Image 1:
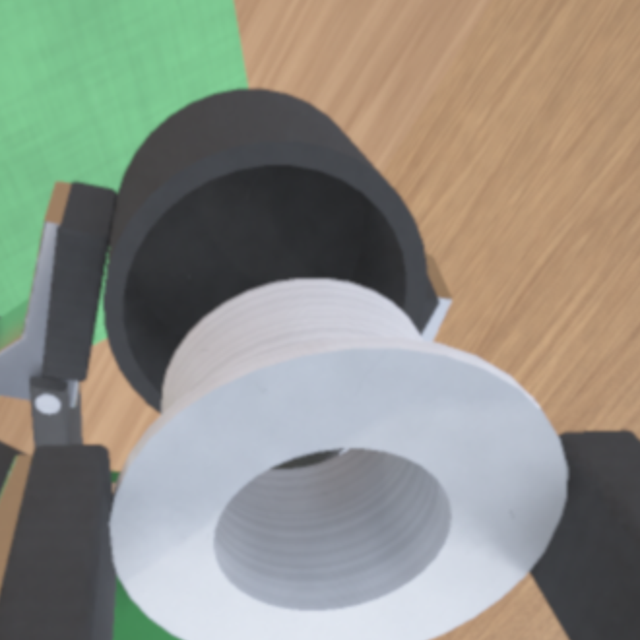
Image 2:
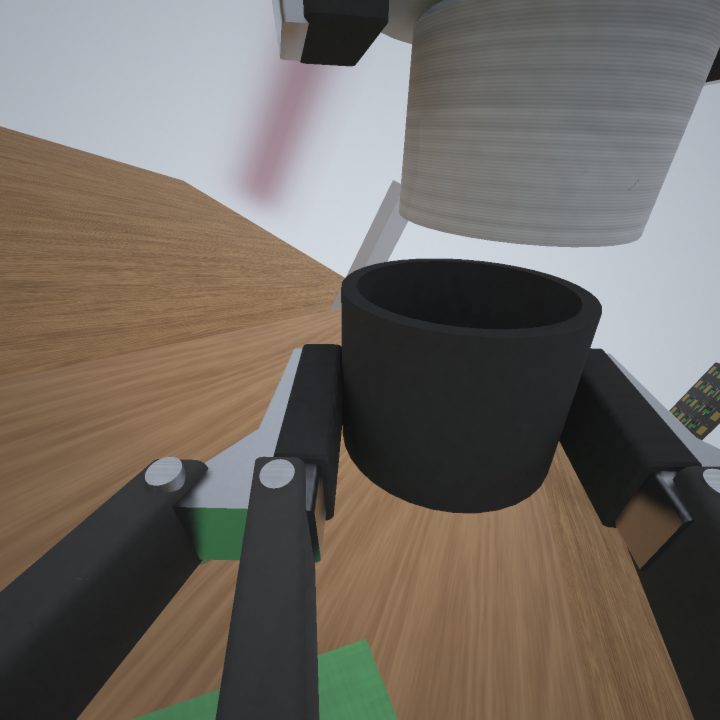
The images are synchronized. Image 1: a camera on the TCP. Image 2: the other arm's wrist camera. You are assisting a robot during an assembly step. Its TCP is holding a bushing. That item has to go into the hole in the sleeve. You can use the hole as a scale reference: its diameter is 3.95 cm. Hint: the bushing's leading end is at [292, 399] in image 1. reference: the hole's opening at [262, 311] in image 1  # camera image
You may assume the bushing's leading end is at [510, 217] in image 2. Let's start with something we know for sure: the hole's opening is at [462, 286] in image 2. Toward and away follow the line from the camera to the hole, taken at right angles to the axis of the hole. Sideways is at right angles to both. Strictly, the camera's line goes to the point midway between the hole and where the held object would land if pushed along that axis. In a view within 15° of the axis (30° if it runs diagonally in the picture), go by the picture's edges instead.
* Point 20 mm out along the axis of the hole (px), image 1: [283, 384]
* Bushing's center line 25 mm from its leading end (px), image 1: [330, 537]
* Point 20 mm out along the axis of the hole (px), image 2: [480, 165]
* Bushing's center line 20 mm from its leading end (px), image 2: [547, 53]
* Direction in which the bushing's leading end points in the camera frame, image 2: [-0.03, 0.86, 0.52]
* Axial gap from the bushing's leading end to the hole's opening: 13 mm
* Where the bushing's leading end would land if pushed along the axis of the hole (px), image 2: [495, 297]
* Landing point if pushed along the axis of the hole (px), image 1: [279, 352]
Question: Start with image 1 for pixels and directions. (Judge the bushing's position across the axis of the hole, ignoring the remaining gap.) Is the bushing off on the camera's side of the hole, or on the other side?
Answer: the other side
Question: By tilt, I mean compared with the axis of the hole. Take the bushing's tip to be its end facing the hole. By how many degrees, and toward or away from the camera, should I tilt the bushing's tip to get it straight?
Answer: 3.4 degrees, away from the camera.
